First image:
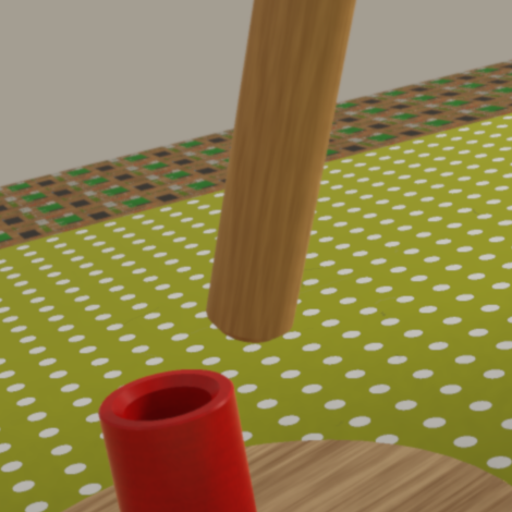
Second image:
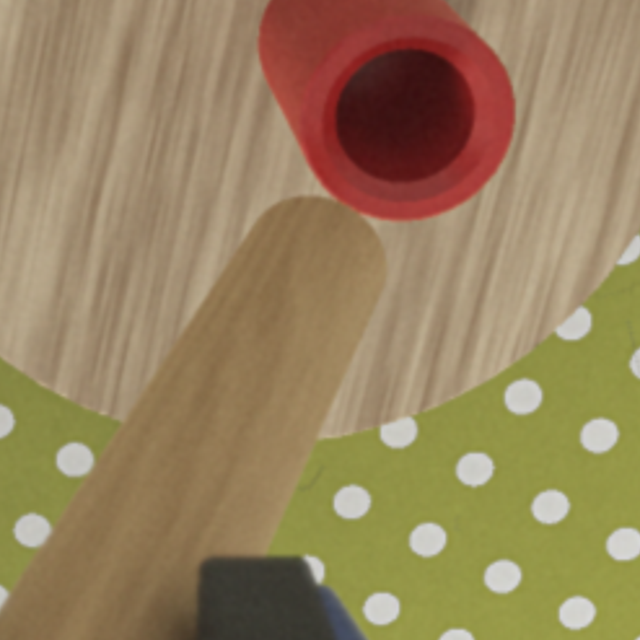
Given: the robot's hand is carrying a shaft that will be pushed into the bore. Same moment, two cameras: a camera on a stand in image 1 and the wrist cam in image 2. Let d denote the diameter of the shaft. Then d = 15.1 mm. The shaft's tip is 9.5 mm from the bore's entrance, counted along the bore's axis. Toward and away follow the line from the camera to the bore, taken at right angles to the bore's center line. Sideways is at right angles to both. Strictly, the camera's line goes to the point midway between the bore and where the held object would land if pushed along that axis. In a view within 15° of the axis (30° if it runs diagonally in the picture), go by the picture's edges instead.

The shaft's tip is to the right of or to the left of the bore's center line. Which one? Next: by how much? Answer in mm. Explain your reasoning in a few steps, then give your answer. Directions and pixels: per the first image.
Leading end at (247, 325), bore at (165, 396)
Gap along the axis ≈ 9.5 mm
Pushed straight in, it lands at (256, 375)
Its miss has a component of 93.4 px to the right
Scale that way ≈ 5.8 px/mm
Offset = 93.4 / 5.8 = 16.1 mm
Final answer: 16.1 mm right

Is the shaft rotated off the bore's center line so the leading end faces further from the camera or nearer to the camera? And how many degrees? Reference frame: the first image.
13° further

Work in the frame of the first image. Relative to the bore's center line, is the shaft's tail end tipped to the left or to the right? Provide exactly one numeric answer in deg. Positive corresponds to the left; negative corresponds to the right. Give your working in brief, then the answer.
Leading end at (247, 325)
50 mm back along its center line: (296, 45)
If it were straight, that would be at (196, 33)
The difference has a component of 91.3 px to the right
At about 6.42 px/mm, that's 91.3 / 6.42 = 14.2 mm
Its tail end leans asin(14.2 / 50) = 16° that way, so its leading end points to the left
Final answer: -16

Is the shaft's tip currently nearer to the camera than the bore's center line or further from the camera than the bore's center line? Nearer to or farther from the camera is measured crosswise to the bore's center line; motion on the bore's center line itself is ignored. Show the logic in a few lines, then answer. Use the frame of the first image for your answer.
The first image: leading end at (247, 325), bore at (165, 396)
The second image: leading end at (319, 255), bore at (408, 120)
Let g be the gap along the axis, d the offset away from the first image's camera, and s the offset to the right in the first image
s ≈ 16.1 mm
In the first image it looks 8.9 mm out along the axis: 0.92 g + 0.38 d - 0.02 s = 8.9
In the second image it looks 6.3 mm out along the axis: 0.35 g + 0.93 d + 0.11 s = 6.3
Solving: g = 9.5 mm, d = 1.3 mm
Final answer: further

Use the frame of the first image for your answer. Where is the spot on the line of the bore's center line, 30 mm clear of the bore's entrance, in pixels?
(132, 230)

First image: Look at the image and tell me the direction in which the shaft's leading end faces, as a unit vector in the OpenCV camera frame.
[-0.15, 0.87, 0.46]

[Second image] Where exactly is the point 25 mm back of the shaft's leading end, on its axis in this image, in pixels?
(264, 355)

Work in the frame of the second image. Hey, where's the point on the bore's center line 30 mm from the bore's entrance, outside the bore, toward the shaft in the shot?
(475, 213)

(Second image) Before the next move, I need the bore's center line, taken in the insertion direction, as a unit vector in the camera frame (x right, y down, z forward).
[0.00, -0.28, 0.96]

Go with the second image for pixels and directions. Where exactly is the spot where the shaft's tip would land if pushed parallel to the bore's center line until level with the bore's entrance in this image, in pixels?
(305, 224)
